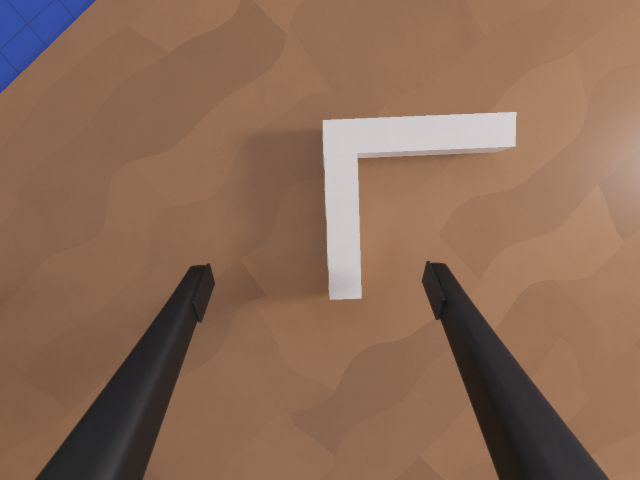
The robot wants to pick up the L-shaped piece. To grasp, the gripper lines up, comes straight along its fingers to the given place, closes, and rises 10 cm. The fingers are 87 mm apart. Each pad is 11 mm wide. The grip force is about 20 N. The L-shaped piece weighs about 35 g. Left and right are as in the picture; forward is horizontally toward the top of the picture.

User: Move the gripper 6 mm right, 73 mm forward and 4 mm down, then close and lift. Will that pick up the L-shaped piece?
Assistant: No

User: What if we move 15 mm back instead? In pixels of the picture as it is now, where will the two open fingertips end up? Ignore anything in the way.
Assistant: (214, 309) and (422, 307)
